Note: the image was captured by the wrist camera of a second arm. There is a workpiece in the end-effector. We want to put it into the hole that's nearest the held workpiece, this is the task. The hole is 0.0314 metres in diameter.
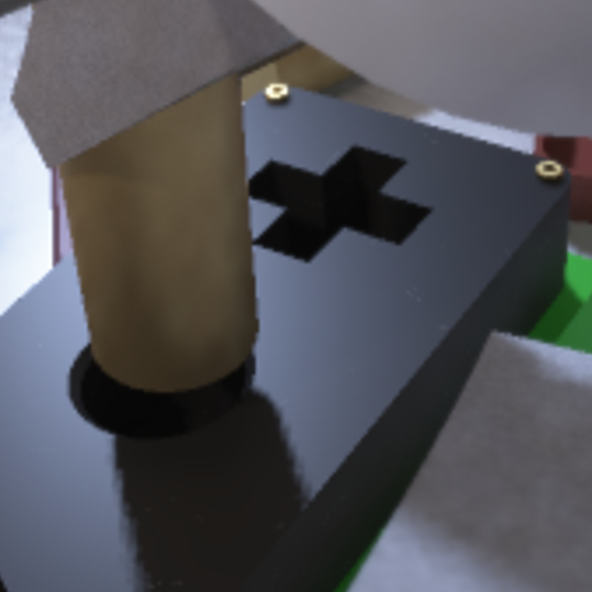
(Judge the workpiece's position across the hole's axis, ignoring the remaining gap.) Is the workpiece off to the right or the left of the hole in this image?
The right
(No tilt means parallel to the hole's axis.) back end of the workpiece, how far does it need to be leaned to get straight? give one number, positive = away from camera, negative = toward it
+3°
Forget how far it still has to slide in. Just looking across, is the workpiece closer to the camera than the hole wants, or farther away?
closer
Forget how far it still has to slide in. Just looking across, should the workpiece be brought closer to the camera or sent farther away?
farther away
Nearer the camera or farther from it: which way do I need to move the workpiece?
Farther from it.
